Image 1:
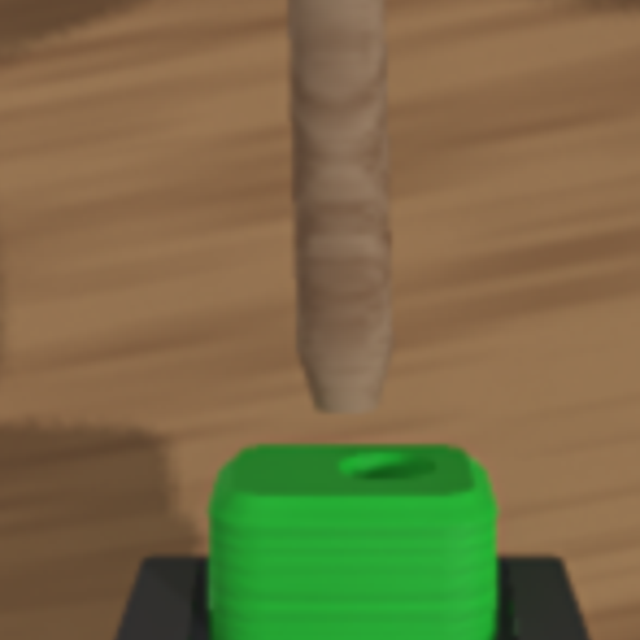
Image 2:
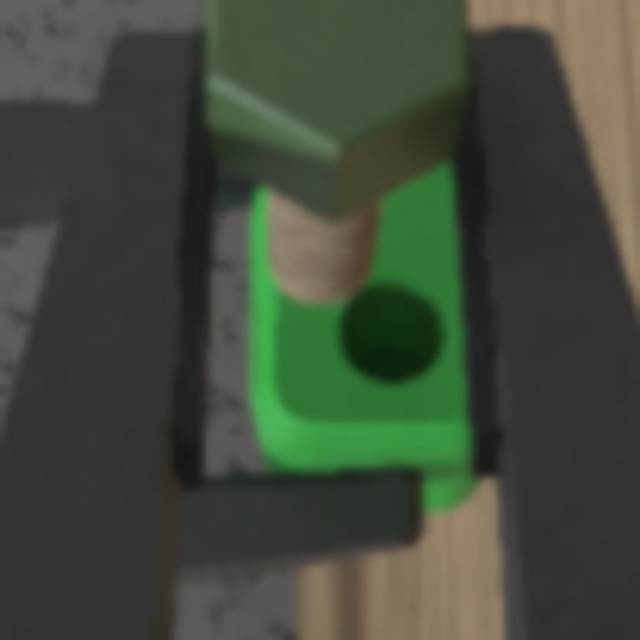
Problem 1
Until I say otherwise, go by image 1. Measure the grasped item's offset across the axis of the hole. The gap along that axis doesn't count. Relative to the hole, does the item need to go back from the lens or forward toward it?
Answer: Back from the lens, 5.9 mm.
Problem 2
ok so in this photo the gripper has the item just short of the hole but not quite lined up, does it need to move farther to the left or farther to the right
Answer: farther to the right
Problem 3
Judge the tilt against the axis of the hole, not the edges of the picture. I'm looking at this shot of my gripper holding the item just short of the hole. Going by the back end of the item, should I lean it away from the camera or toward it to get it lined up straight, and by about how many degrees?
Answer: Toward the camera, 2°
